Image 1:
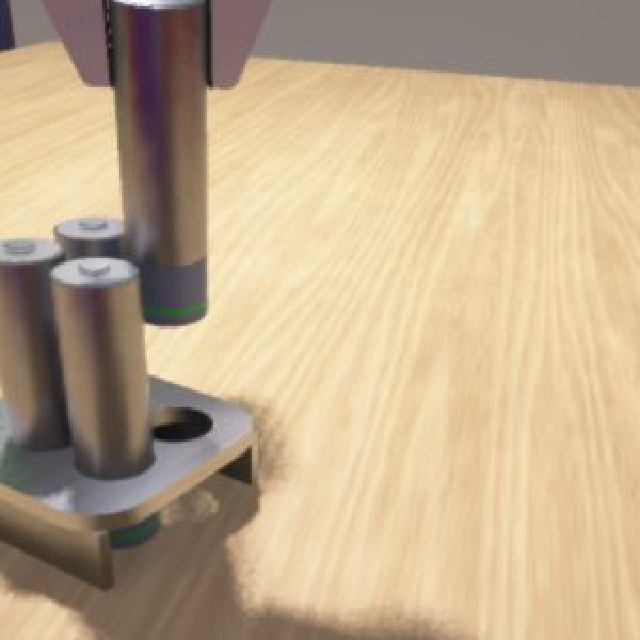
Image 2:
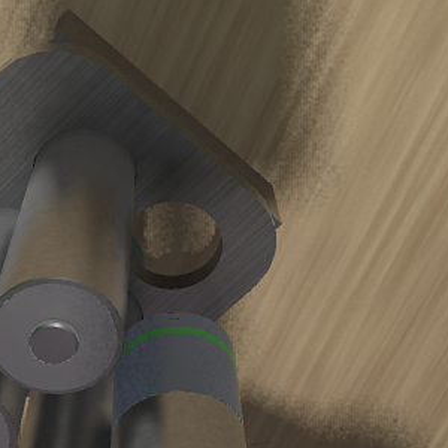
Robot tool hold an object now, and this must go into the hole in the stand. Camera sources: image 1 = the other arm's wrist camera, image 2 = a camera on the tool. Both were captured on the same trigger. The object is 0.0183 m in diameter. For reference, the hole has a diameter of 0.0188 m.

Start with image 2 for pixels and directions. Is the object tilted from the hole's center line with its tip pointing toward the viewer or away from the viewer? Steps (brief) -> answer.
Tip at (174, 356)
10 mm back along its center line: (176, 410)
If it were straight, that would be at (175, 403)
The difference has a component of 6.8 px away from the viewer
At about 5.74 px/mm, that's 6.8 / 5.74 = 1.2 mm
Its rear end leans asin(1.2 / 10) = 7° that way, so its tip points toward the viewer
Answer: toward
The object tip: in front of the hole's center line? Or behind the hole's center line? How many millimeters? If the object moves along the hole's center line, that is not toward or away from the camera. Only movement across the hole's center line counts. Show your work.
Image 2: tip at (174, 356), hole at (172, 246)
Image 1: tip at (169, 309), hole at (176, 424)
Let g be the gap along the axis, d the offset away from image 2's camera, and s the offset to the right in image 2
s ≈ 0.0 mm
In image 2 it looks 16.2 mm out along the axis: 0.53 g + 0.85 d = 16.2
In image 1 it looks 26.7 mm out along the axis: 0.88 g - 0.47 d + 0.02 s = 26.7
Solving: g = 30.4 mm, d = 0.1 mm
Answer: 0.1 mm behind
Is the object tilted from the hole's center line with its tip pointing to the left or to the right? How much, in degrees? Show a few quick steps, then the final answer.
Tip at (174, 356)
10 mm back along its center line: (176, 410)
If it were straight, that would be at (175, 403)
The difference has a component of 1.2 px to the right
At about 7.06 px/mm, that's 1.2 / 7.06 = 0.2 mm
Its rear end leans asin(0.2 / 10) = 1° that way, so its tip points to the left
Answer: 1° left
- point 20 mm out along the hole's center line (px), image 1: (171, 350)
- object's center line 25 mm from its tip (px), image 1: (165, 204)
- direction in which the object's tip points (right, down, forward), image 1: [-0.09, 0.76, 0.64]
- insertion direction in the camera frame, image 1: [-0.05, 0.83, 0.56]
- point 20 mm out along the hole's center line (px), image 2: (173, 313)
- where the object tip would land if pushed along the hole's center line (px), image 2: (172, 246)
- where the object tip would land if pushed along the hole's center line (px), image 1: (176, 424)
